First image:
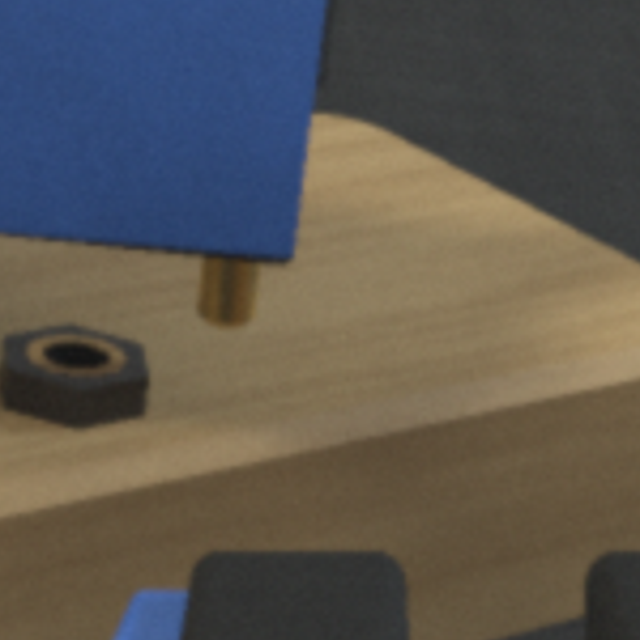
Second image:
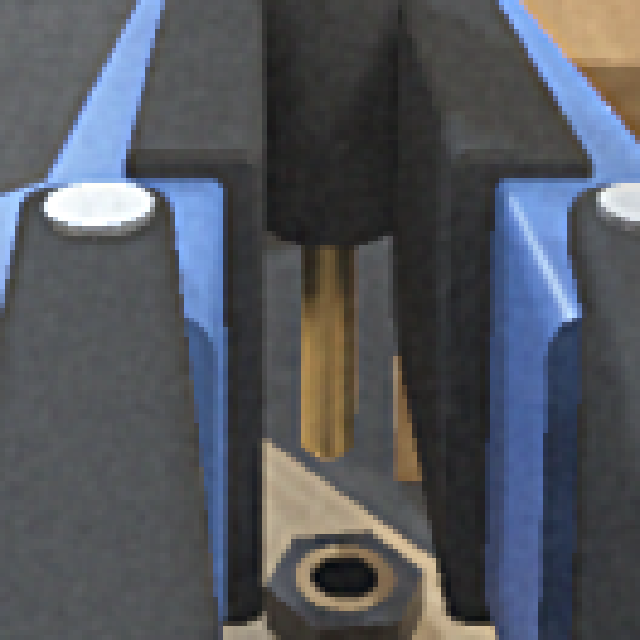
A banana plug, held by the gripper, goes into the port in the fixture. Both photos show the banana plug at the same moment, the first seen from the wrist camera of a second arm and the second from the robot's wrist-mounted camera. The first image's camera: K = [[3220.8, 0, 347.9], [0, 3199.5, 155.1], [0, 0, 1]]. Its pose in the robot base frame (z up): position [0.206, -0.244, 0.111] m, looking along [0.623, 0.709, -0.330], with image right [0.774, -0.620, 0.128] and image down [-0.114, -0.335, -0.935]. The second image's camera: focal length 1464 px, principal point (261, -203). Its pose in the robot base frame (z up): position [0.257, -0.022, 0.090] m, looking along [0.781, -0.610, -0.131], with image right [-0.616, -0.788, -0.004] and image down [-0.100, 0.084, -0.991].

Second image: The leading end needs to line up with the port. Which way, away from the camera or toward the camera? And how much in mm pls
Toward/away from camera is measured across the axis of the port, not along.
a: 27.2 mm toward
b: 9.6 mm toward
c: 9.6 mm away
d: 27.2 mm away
b

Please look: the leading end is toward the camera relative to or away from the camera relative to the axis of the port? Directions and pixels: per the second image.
Away

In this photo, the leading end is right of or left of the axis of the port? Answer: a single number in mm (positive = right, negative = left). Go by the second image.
-1.2

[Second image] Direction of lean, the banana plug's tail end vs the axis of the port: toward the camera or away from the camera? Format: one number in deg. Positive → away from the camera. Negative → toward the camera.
0

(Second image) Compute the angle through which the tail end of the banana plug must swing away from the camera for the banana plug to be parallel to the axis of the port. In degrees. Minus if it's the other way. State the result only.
0

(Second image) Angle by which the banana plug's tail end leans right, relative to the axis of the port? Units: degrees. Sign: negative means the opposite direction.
0

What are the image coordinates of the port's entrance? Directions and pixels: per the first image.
(76, 355)

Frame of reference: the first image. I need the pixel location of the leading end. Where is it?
(224, 320)

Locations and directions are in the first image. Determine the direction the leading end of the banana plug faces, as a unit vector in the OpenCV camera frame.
[-0.12, 0.93, 0.33]

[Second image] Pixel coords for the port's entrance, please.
(344, 577)

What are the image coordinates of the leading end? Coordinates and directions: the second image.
(327, 448)

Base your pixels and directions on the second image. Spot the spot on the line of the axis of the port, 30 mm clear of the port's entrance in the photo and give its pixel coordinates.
(346, 156)

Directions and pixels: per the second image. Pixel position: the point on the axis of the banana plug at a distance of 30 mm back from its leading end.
(330, 60)

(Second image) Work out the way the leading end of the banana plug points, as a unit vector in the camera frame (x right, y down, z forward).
[0.00, 0.99, 0.14]

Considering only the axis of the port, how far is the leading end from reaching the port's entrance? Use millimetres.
3.5 mm

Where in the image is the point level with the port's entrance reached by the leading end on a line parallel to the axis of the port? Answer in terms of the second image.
(327, 491)

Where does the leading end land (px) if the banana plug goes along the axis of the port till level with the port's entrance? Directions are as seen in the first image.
(218, 367)

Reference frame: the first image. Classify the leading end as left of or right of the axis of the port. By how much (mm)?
Right, 9.7 mm

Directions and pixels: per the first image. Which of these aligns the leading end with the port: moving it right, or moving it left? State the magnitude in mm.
Left, 9.7 mm
